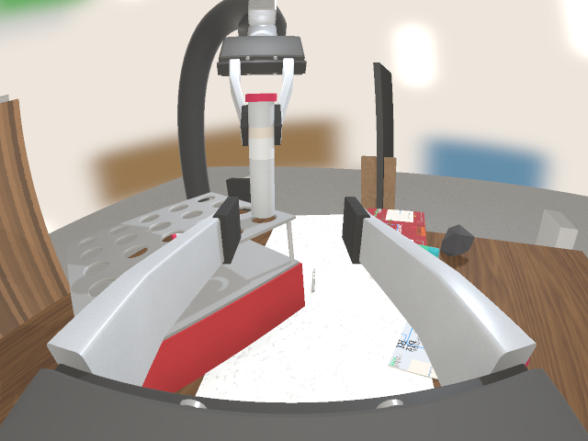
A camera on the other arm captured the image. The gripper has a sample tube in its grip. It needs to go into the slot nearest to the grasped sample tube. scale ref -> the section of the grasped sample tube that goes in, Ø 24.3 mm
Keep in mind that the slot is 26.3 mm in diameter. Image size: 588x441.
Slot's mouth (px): (263, 217)
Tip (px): (263, 214)
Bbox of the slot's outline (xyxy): [251, 213, 276, 222]
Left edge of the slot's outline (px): (251, 219)
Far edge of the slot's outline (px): (263, 213)
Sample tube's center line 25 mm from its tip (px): (262, 191)
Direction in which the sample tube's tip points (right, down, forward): [-0.01, 0.90, 0.43]
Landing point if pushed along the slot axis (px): (263, 217)

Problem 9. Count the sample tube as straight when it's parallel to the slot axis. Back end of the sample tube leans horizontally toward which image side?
Right

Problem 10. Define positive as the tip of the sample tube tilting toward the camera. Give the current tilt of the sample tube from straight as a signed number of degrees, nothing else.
-4

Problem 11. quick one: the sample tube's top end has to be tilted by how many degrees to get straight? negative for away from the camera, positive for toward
-4°

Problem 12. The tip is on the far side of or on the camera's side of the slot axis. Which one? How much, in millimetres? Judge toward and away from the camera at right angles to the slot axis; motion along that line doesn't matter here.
Can't tell exactly from this view: somewhere between 2.0 mm to the camera's side and 10.0 mm to the far side. I'd look again from closer, or from another side.
